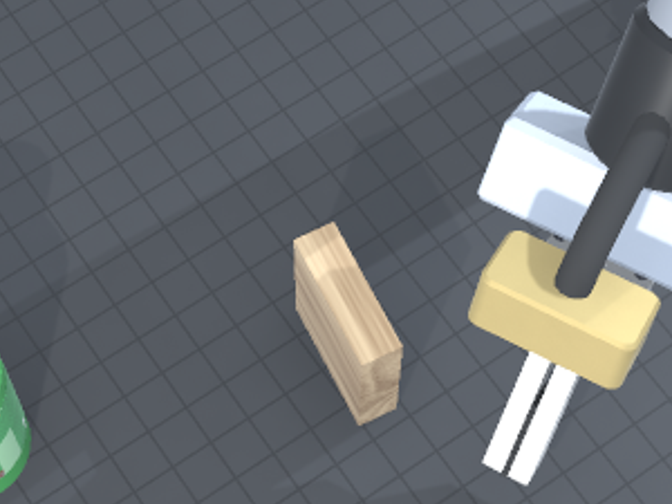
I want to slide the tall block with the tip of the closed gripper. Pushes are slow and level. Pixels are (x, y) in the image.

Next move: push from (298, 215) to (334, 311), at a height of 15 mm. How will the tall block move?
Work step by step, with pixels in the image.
In the image, it goes mostly down.
The center of mass is at (346, 326). Projected to the push's height, it's at (346, 345).
The push's line passes through the center of mass.
Pushing down, through the center of mass, slides it with almost no turn.
Answer: It slides along with almost no turn.
